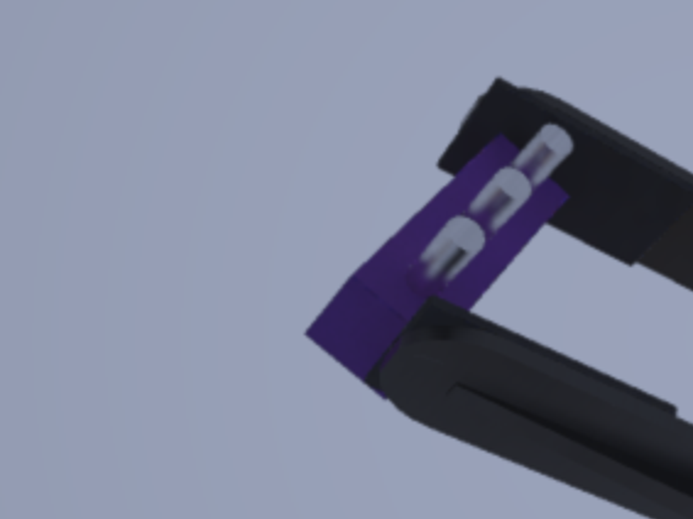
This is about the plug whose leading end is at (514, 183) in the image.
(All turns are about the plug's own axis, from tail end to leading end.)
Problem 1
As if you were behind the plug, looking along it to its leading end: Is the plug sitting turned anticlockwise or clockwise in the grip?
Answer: anticlockwise
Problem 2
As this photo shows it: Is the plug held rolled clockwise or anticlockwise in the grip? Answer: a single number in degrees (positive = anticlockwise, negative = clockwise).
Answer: -19.3
